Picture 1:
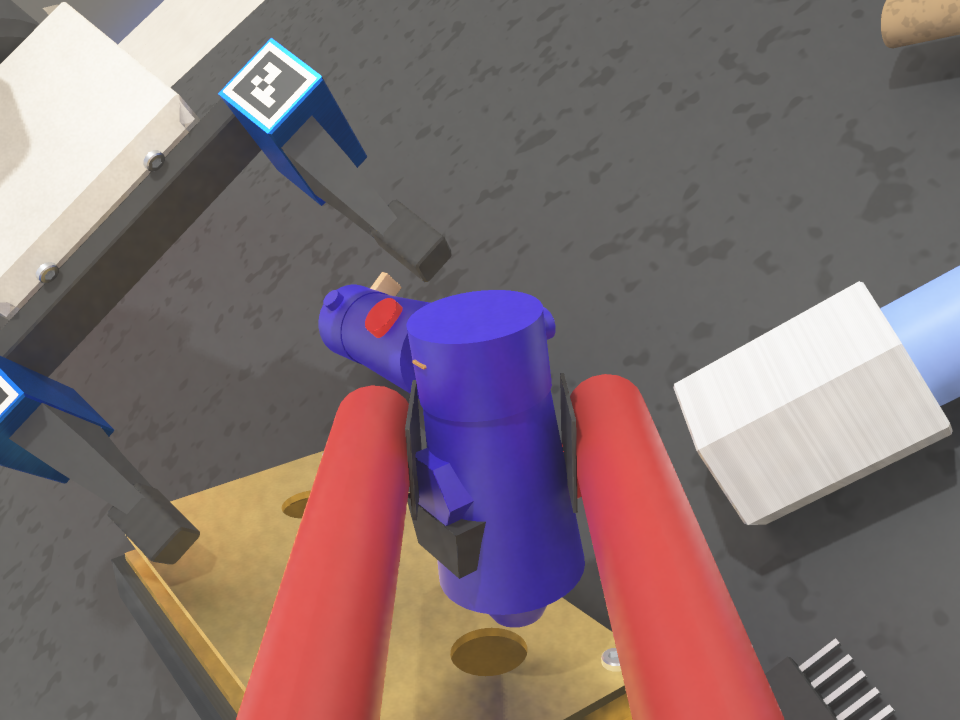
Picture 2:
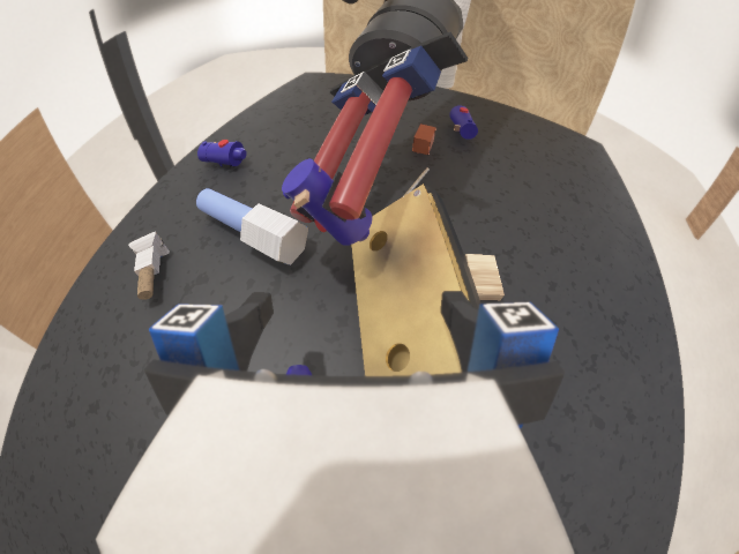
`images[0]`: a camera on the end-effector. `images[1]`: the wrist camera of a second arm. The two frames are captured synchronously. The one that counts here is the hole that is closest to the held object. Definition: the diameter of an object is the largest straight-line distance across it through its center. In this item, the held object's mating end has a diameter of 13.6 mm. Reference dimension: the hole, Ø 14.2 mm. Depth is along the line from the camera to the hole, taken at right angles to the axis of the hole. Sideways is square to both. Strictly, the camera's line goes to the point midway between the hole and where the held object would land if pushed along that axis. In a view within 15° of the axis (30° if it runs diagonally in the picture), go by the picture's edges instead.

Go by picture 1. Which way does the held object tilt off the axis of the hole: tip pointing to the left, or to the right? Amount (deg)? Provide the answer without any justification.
4° right
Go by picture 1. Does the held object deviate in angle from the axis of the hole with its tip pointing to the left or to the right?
Right
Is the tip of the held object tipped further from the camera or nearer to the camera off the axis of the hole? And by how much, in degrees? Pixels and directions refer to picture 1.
4° further
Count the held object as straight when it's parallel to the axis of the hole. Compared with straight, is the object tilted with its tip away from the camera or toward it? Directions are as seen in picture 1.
It's tilted with its tip away from the camera.
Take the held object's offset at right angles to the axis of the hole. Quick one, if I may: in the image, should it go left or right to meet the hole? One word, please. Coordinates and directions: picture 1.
left
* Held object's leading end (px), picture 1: (517, 609)
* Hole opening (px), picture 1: (488, 651)
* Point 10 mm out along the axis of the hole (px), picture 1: (485, 604)
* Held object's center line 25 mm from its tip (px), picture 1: (500, 491)
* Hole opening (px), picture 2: (378, 240)
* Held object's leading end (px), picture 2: (362, 234)
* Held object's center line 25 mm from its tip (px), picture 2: (337, 211)
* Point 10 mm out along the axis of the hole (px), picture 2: (367, 233)
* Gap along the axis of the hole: 0.83 cm
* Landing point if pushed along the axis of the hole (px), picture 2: (371, 241)
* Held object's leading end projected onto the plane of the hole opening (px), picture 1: (520, 648)
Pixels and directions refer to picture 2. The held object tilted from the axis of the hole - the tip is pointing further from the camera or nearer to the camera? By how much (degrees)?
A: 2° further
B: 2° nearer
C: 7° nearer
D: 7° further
A
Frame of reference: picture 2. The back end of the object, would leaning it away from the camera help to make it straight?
Yes
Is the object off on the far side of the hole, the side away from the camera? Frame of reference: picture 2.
Yes
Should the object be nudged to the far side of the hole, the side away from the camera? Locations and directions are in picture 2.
No
